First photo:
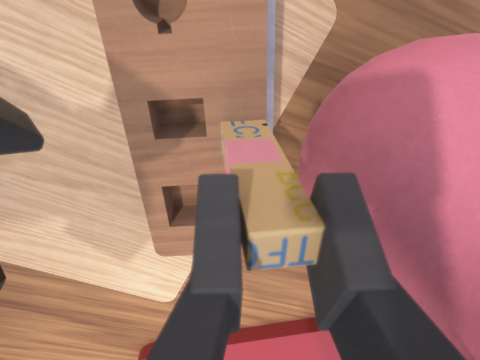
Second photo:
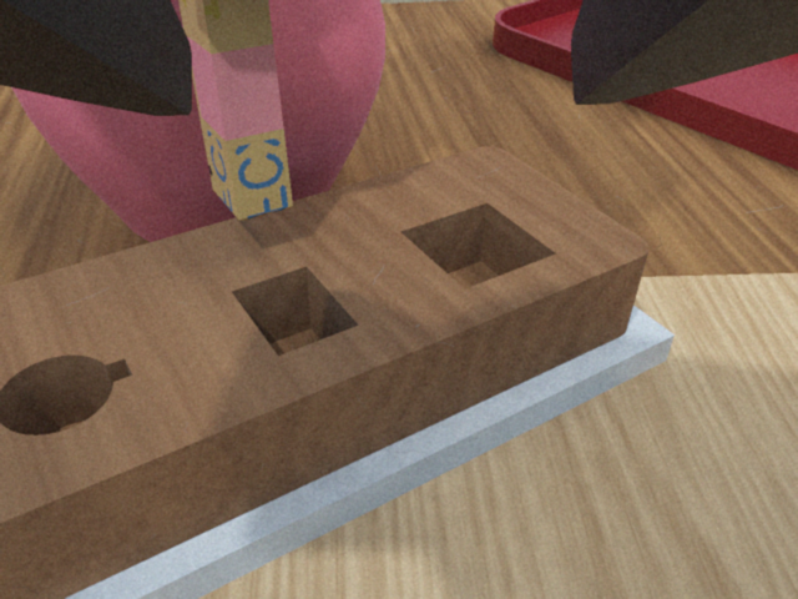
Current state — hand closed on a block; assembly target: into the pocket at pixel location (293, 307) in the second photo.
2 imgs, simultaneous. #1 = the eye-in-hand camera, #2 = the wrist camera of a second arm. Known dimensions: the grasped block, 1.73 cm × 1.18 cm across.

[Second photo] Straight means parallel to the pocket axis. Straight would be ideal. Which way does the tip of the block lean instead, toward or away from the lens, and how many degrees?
Toward the lens, 5°

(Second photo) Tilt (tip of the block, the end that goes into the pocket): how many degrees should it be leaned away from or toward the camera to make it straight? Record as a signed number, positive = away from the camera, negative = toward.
5°

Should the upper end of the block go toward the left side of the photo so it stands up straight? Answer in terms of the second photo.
No

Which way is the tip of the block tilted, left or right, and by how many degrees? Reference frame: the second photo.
Right, 2 degrees

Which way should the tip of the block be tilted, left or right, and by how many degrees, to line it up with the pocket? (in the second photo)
Left, 2 degrees

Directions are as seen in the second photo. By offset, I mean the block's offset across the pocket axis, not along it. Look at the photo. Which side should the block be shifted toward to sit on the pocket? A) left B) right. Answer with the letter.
B

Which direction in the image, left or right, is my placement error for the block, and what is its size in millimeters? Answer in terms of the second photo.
Left, 6 mm

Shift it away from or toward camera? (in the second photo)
Toward

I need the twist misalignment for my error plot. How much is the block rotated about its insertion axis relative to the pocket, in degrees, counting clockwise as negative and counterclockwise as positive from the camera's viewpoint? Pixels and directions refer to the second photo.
-3°

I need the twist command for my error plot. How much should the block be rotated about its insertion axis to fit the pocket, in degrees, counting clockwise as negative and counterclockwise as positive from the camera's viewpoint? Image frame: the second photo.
3°

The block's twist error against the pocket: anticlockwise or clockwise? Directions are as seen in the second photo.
The twist error is clockwise.
